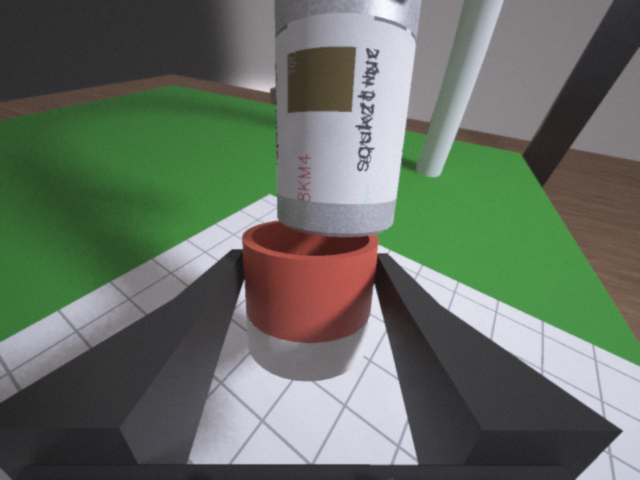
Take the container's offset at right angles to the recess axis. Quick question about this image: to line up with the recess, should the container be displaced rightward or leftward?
It should be displaced leftward.
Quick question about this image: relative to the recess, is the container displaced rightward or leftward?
It's displaced rightward.
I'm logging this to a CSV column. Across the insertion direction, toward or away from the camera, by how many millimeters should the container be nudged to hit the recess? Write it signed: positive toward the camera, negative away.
-8.2
